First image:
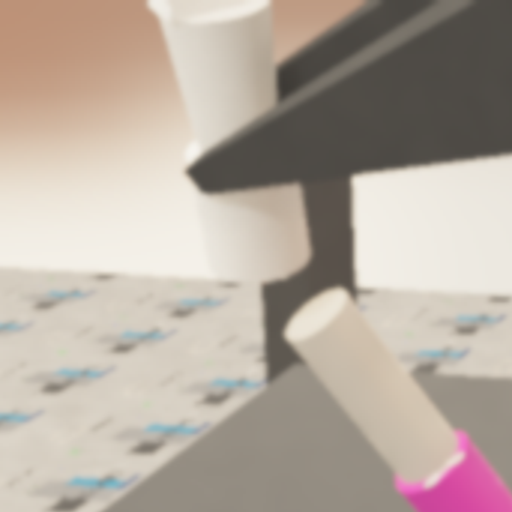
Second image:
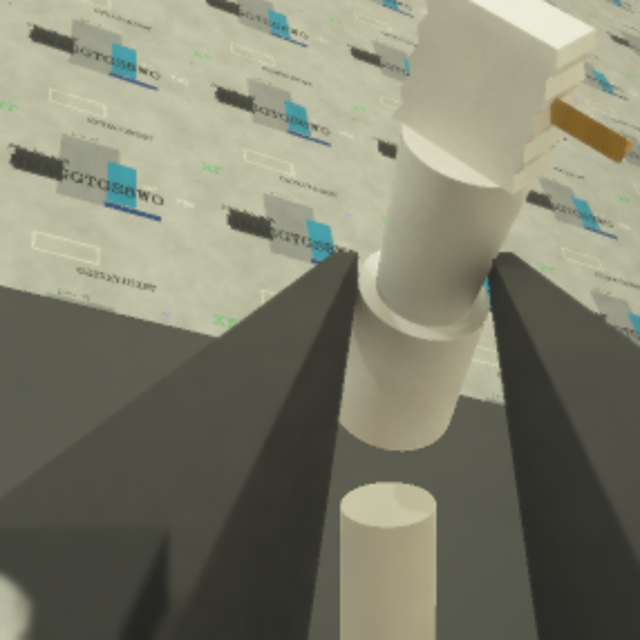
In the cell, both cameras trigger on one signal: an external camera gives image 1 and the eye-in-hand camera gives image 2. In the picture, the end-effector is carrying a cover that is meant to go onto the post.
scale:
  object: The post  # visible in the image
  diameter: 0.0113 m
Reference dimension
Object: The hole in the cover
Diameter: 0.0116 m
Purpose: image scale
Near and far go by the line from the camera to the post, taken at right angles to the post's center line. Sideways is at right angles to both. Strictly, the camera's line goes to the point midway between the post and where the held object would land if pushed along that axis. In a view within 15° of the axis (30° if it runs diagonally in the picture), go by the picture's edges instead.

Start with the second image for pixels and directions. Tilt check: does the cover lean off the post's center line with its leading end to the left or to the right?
Left
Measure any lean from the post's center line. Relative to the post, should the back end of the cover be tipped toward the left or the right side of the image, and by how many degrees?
Toward the left side, 13 degrees
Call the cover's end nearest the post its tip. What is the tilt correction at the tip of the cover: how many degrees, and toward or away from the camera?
25° toward the camera
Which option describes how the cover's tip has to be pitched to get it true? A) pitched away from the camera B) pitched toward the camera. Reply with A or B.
B
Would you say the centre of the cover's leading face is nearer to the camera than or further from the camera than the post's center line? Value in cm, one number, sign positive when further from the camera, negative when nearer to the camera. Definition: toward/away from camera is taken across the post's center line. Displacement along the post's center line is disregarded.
0.26
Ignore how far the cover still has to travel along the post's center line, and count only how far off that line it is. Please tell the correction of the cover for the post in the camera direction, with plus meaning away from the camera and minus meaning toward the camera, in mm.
-2.6 mm
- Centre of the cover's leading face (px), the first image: [259, 260]
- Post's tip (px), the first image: [316, 314]
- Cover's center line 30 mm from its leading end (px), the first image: [225, 63]
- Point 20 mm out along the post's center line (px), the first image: [234, 211]
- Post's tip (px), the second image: [388, 503]
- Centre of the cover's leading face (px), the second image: [389, 400]
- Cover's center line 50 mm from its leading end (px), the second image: [500, 52]
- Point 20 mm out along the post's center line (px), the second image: [388, 336]
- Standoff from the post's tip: 1.14 cm
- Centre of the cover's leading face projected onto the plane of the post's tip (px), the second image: [388, 493]
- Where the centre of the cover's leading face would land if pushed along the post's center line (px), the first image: [304, 318]
